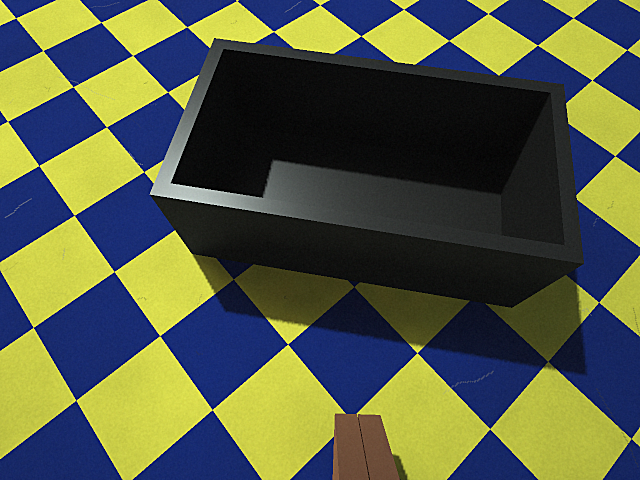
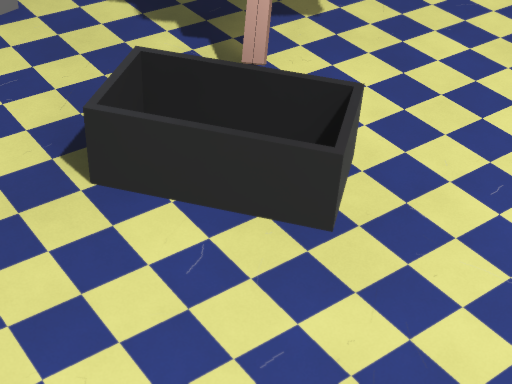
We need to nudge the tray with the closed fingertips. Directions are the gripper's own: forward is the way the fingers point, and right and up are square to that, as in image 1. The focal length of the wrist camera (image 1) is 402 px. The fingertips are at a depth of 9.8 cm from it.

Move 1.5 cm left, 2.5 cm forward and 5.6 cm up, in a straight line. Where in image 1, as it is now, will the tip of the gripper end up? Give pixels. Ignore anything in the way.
[303, 223]

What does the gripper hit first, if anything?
The tray

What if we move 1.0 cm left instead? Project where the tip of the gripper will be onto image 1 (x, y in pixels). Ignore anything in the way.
[314, 455]

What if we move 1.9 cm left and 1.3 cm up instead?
[279, 402]
